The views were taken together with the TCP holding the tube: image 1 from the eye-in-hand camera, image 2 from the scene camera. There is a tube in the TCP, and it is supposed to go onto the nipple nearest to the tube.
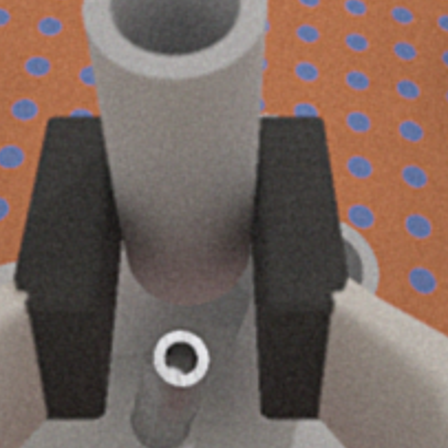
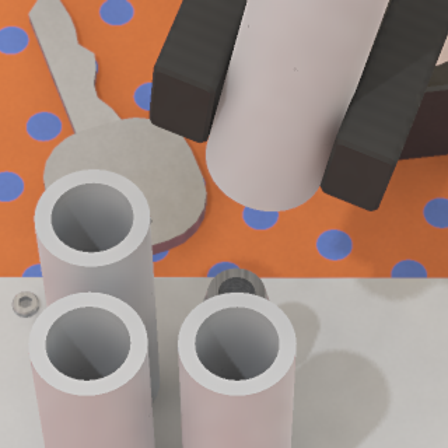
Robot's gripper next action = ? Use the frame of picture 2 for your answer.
Swing the tube's rear end 10 degrees to the left, pivoting on its lower end. Shift the tube 4 mm to the left and 1 mm away from the viewer. Then push it straight on.
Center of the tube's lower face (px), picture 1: (188, 245)
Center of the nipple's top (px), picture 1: (181, 358)
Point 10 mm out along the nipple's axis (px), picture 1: (190, 330)
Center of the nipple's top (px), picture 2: (236, 293)
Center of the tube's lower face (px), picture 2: (264, 161)
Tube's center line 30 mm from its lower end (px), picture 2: (311, 17)
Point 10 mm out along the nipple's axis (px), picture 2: (236, 256)
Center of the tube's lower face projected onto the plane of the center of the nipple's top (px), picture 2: (261, 299)
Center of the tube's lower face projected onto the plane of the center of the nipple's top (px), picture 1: (156, 357)
